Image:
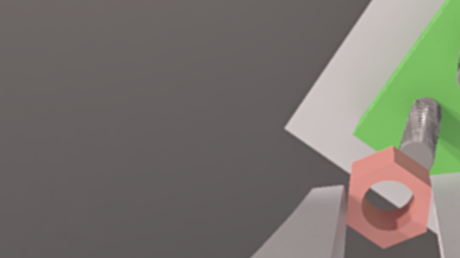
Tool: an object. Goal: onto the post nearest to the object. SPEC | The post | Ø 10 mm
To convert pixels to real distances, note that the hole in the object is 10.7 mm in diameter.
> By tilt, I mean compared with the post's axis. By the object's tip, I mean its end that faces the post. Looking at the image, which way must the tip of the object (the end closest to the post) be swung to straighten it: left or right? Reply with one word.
right
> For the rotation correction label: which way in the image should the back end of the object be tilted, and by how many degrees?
Left, 8°
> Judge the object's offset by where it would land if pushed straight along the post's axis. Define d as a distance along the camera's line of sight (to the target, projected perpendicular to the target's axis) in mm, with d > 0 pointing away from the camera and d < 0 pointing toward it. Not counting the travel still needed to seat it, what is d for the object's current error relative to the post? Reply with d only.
-7.4
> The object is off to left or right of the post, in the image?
Left
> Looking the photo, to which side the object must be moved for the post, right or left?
Right
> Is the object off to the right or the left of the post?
It's off to the left.
